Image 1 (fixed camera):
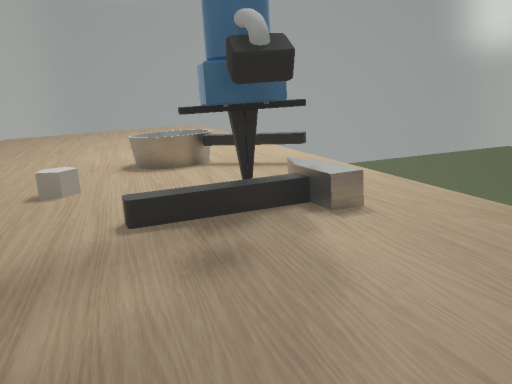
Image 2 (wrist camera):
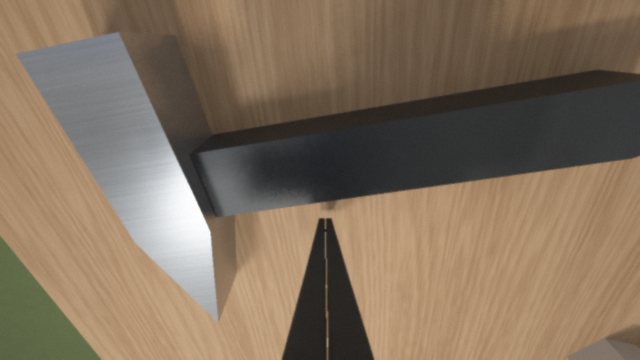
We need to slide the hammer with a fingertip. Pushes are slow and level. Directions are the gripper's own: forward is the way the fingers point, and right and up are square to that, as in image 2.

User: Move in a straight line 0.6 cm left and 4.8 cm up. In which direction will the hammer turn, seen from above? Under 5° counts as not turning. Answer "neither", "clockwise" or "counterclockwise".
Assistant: counterclockwise

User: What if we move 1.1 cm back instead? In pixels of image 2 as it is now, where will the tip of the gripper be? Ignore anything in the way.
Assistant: [325, 239]

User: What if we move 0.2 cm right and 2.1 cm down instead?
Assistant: [330, 257]
